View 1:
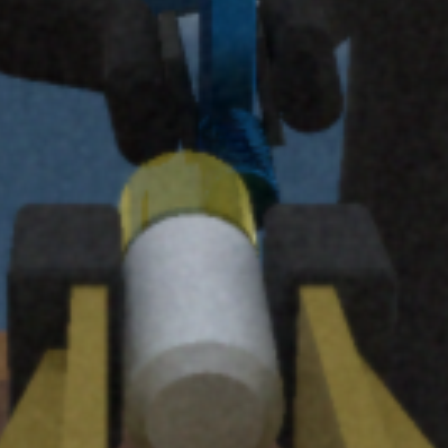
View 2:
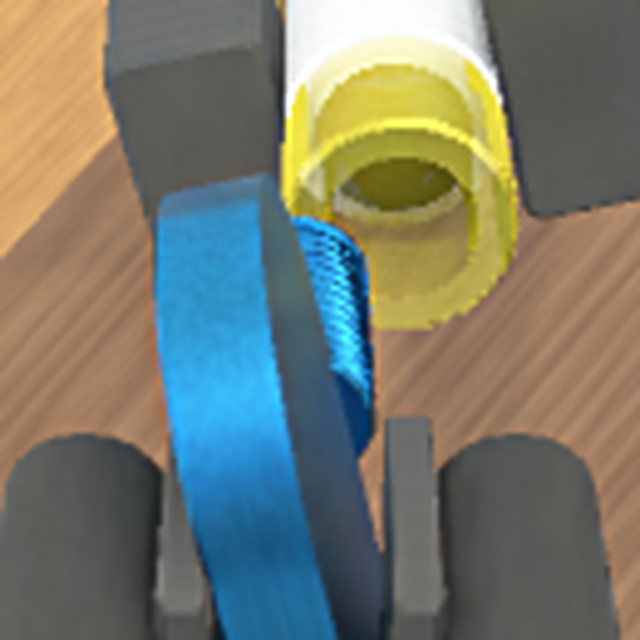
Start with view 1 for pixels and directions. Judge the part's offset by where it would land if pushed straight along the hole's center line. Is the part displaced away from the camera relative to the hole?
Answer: Yes

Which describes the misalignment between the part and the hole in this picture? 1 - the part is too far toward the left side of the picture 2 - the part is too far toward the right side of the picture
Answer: 2
